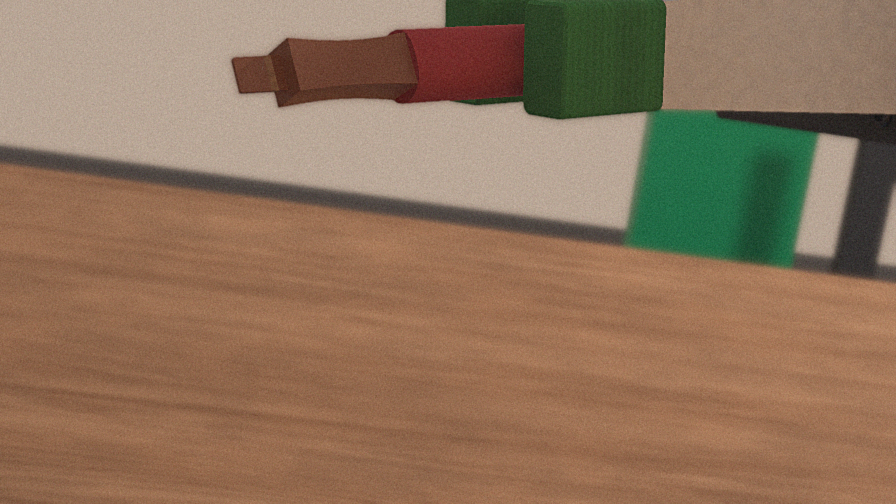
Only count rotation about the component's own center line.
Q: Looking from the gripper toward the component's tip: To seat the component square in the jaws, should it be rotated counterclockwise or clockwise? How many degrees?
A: Counterclockwise, 27°
